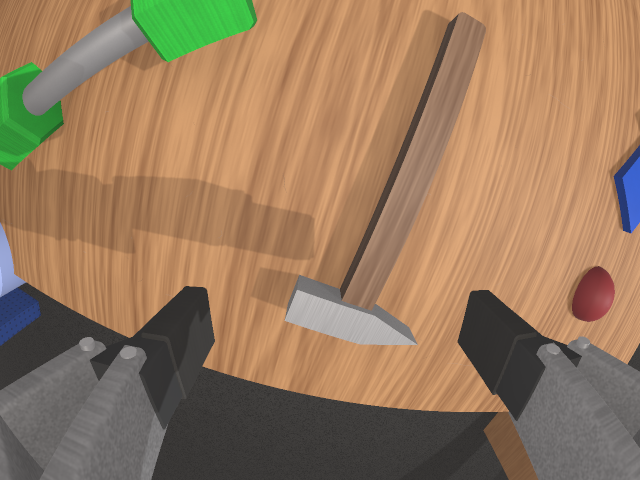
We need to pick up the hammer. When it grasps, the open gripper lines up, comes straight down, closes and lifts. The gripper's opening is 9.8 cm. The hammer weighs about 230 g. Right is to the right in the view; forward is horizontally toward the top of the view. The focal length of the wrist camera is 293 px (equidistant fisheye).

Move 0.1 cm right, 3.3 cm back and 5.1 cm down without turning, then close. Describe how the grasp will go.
It's held firmly, and lifts cleanly.

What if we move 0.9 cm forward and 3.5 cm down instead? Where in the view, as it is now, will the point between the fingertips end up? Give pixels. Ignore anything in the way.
(336, 264)

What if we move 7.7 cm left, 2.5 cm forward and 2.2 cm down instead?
(165, 240)

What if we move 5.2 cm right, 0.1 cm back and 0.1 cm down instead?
(468, 314)

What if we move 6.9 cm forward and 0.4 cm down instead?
(344, 123)

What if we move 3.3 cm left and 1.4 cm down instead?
(259, 303)

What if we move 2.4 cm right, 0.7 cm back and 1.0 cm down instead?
(397, 322)

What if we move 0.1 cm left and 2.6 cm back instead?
(337, 375)

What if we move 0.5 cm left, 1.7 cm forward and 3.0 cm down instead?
(325, 251)
